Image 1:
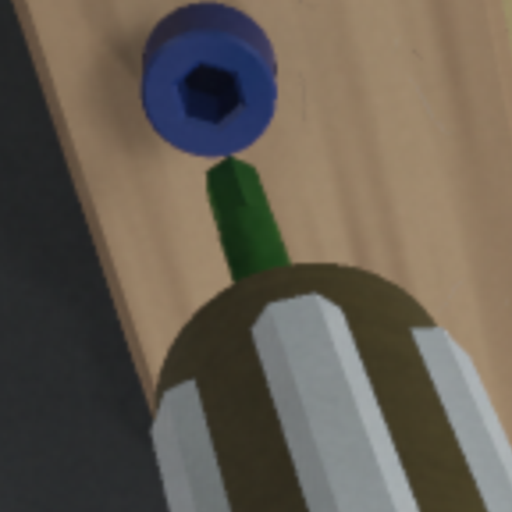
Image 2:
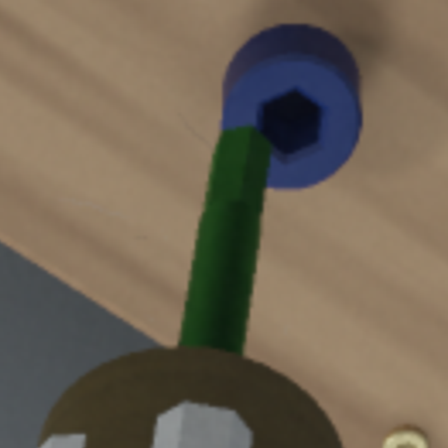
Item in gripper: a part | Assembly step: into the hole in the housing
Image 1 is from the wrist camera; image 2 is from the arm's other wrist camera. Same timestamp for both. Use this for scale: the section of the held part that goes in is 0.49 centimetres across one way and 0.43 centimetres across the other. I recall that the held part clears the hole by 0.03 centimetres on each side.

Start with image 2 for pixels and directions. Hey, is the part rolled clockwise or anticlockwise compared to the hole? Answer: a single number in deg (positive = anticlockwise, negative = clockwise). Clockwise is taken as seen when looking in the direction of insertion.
-11
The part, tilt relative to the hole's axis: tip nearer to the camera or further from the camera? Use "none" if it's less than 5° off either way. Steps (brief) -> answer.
Tip at [242, 148]
30 mm back along its center line: [202, 400]
If it were straight, that would be at [239, 352]
The difference has a component of 49.3 px further from the camera
At about 12.42 px/mm, that's 49.3 / 12.42 = 4.0 mm
Its back end leans asin(4.0 / 30) = 8° that way, so its tip points nearer to the camera
Final answer: nearer
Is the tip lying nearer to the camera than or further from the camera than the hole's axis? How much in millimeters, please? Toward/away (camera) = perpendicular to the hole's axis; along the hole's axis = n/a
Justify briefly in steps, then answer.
Image 2: tip at [242, 148], hole at [291, 125]
Image 1: tip at [230, 181], hole at [208, 96]
Let g be the gap along the axis, d the offset away from image 2's camera, and s the offset to the right in image 2
s ≈ -3.9 mm
In image 2 it looks 1.5 mm out along the axis: 0.44 g + 0.9 d + 0.02 s = 1.5
In image 1 it looks 6.7 mm out along the axis: 0.43 g - 0.73 d - 0.53 s = 6.7
Solving: g = 7.5 mm, d = -1.9 mm
Final answer: nearer, 1.9 mm
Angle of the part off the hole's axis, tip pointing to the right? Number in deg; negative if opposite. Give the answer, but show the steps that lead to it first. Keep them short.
Tip at [242, 148]
30 mm back along its center line: [202, 400]
If it were straight, that would be at [239, 352]
The difference has a component of 37.0 px to the left
At about 13.97 px/mm, that's 37.0 / 13.97 = 2.6 mm
Its back end leans asin(2.6 / 30) = 5° that way, so its tip points to the right
Final answer: 5
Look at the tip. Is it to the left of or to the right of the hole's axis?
left
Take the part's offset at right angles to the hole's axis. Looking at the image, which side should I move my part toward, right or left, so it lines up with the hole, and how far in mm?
Right, 3.9 mm
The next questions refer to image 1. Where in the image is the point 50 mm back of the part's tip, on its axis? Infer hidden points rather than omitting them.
[336, 490]
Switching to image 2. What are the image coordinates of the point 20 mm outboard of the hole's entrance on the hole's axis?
[293, 250]
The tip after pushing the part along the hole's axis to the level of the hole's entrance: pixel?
[243, 104]
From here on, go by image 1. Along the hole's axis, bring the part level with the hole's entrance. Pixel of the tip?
[231, 140]
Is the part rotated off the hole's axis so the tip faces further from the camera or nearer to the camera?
further
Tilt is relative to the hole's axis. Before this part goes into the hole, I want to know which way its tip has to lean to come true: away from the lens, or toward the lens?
Toward the lens
